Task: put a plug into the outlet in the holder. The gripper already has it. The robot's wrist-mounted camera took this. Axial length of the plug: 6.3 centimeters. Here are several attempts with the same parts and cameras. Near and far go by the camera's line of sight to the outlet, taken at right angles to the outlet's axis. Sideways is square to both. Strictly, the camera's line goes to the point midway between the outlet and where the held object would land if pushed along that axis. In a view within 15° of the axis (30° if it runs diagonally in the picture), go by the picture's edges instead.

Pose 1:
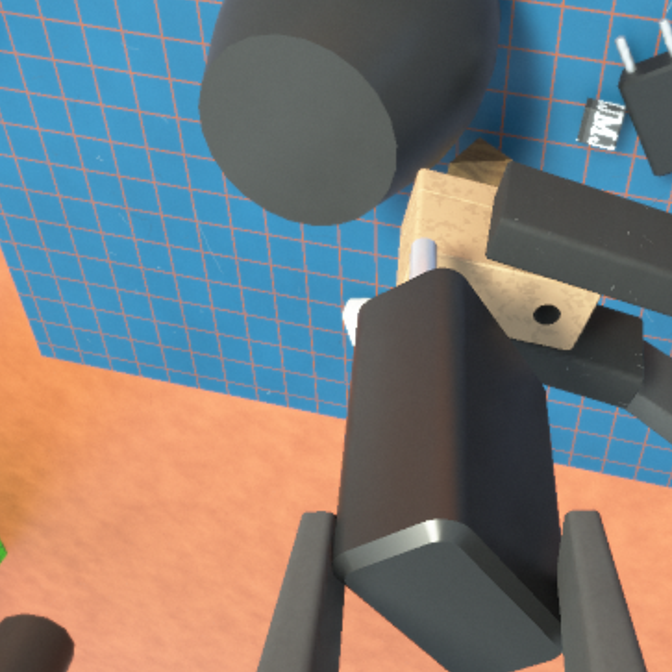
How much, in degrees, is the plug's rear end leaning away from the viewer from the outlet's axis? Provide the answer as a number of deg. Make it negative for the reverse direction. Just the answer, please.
-4

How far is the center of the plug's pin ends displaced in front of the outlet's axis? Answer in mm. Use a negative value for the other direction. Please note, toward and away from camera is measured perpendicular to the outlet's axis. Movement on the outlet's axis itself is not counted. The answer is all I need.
10.1
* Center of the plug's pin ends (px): (454,288)
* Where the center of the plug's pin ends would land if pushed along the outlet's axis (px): (455,259)

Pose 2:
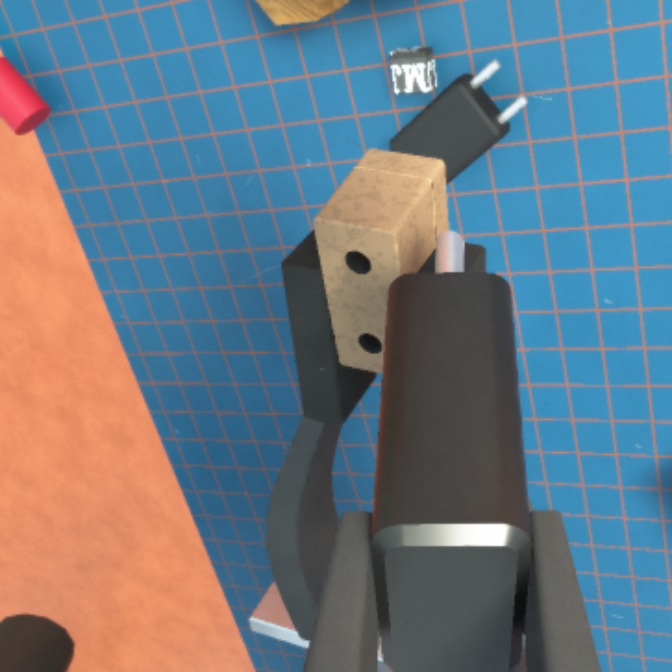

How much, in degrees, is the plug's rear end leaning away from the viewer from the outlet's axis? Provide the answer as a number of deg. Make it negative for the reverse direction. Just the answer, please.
-11

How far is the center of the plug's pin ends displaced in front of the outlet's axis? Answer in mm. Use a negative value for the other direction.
18.2
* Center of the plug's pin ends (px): (449,288)
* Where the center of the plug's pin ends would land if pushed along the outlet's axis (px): (456,276)

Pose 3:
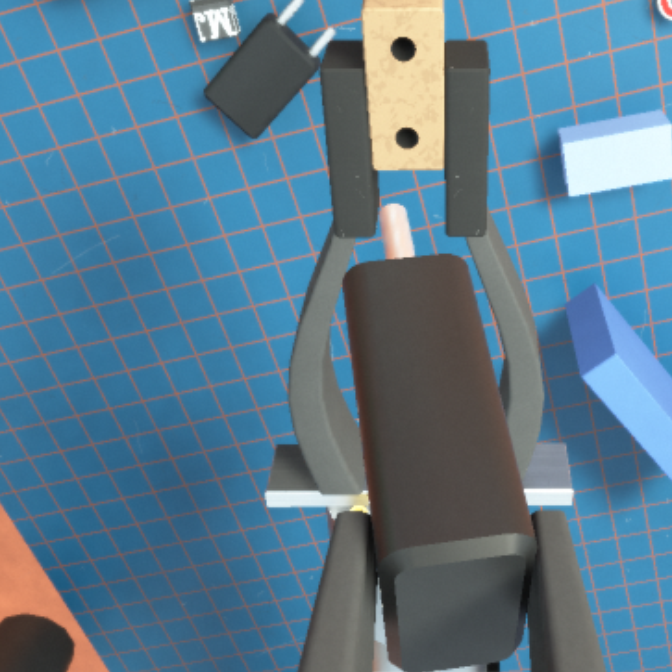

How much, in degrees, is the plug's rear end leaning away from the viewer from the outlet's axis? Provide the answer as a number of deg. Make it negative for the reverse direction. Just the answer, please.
6

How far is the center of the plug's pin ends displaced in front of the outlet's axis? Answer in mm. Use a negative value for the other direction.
0.0
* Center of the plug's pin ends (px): (394,259)
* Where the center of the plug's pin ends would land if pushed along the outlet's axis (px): (405,95)

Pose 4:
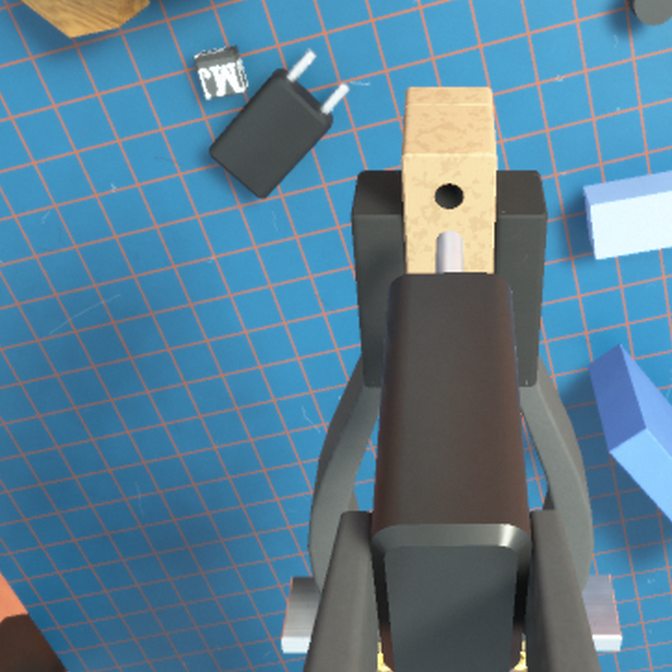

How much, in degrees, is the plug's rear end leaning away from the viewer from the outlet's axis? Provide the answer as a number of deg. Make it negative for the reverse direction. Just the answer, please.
0

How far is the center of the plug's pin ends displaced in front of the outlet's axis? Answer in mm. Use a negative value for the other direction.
0.0
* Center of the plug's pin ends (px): (449,288)
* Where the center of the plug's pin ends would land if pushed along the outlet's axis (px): (449,243)

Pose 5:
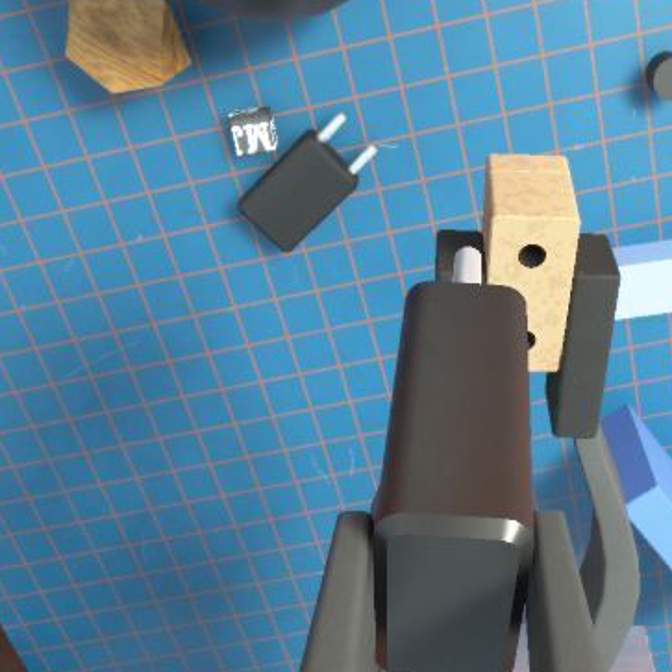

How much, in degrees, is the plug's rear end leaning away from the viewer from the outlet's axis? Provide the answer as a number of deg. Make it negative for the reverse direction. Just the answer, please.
0

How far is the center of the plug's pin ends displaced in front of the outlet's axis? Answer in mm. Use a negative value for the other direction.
9.7
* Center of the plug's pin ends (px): (464,305)
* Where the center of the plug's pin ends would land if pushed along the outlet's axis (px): (463,260)

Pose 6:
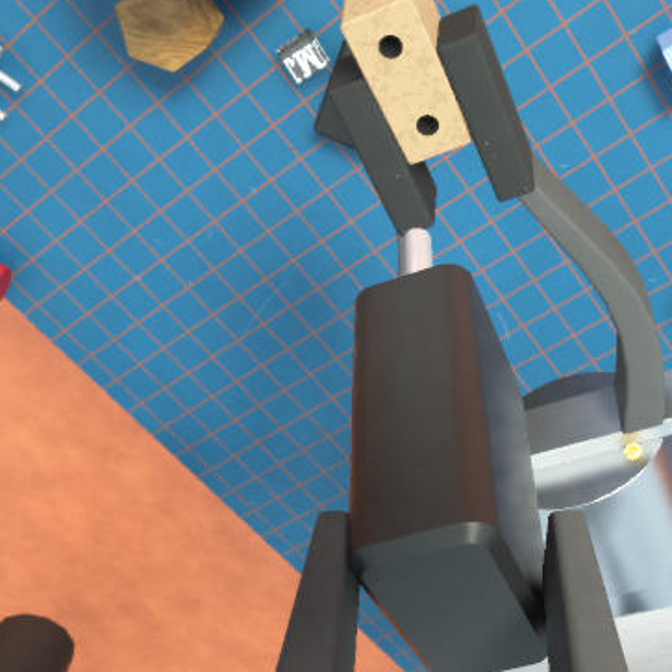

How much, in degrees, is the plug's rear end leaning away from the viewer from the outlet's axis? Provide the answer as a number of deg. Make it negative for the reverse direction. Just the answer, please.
-1

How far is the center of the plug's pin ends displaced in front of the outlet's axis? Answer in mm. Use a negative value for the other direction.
-1.0
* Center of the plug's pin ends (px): (437,281)
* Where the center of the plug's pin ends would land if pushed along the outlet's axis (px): (435,92)

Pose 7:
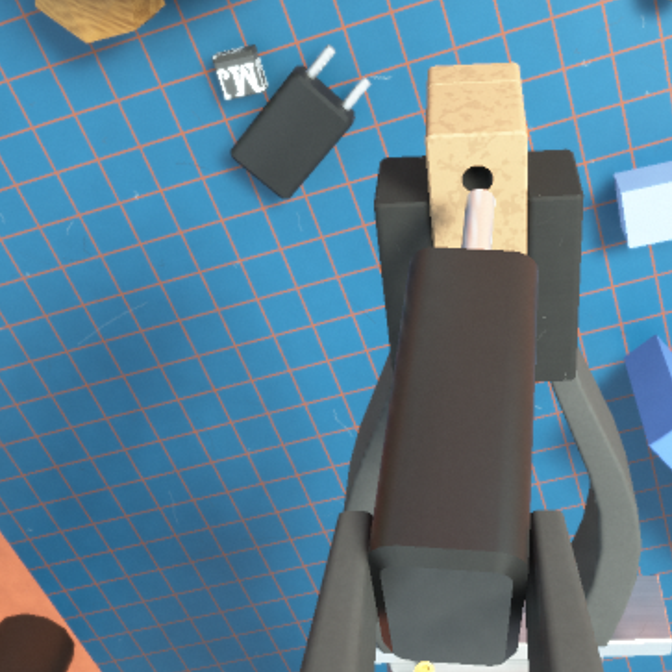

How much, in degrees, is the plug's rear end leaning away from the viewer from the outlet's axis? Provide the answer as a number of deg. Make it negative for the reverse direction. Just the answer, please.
9

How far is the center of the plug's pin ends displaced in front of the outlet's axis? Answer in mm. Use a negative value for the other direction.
1.9
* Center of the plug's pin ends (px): (479,243)
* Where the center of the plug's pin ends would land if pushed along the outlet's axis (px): (478,220)

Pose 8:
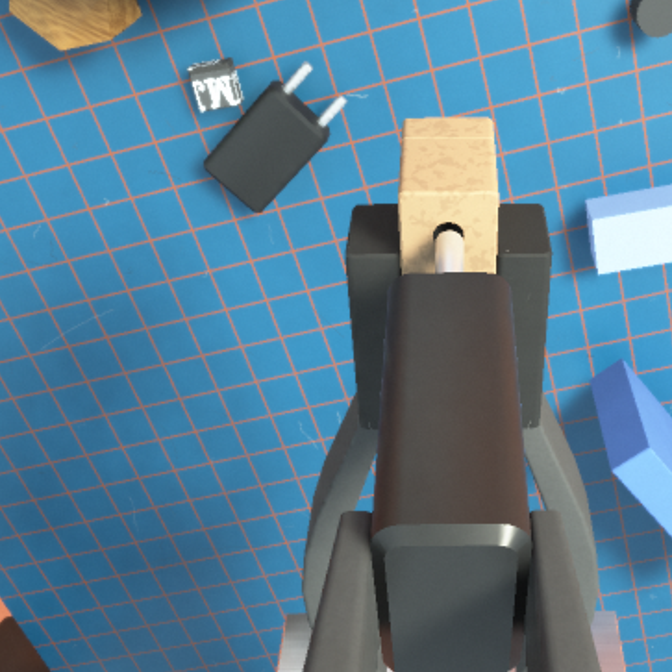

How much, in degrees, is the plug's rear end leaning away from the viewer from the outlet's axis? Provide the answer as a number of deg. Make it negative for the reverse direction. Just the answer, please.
0

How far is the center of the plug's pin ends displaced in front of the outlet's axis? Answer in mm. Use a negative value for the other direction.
0.0
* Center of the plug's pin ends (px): (449,288)
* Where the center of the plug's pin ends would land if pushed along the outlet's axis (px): (449,283)
